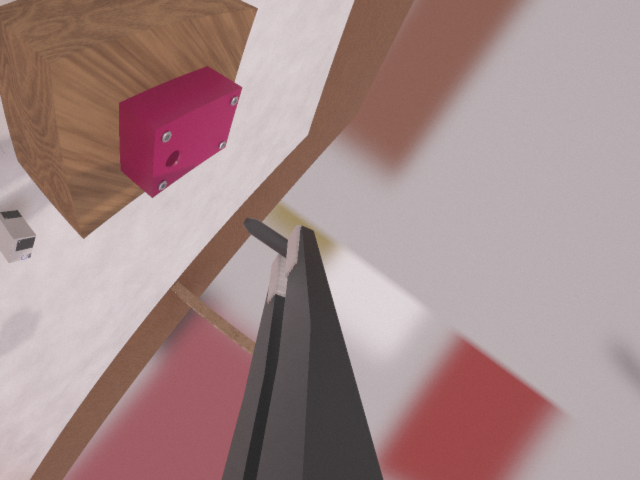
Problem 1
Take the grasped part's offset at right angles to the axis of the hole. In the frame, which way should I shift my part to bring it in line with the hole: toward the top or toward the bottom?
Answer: top
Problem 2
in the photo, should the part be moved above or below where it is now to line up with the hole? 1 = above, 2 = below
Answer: 1
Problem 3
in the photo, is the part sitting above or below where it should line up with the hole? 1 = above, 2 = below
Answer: 2
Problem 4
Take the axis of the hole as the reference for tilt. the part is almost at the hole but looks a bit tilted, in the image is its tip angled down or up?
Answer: its tip is angled down.
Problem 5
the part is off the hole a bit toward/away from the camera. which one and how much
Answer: away, 2.7 mm
